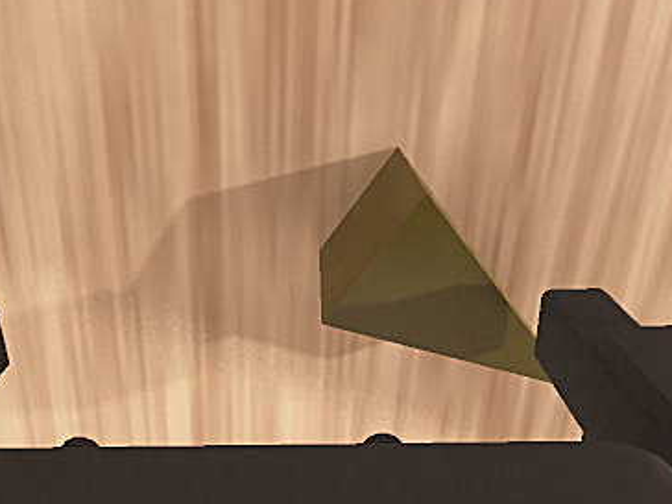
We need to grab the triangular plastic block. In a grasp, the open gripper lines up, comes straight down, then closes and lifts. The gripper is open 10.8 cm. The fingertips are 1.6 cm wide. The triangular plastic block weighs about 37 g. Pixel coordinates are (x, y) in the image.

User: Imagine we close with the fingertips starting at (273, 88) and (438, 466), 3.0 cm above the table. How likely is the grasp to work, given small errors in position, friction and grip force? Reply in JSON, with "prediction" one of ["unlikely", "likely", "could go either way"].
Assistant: {"prediction": "could go either way"}
